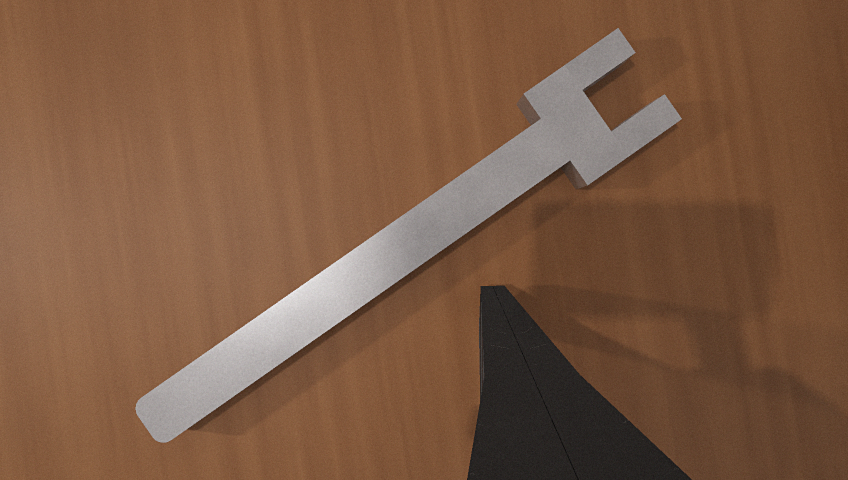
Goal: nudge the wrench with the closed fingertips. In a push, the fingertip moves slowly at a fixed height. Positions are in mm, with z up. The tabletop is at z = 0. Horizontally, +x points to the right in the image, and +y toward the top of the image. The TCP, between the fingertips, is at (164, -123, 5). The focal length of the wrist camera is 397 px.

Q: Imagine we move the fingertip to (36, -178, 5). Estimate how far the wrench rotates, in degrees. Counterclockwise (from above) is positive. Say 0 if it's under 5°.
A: 0
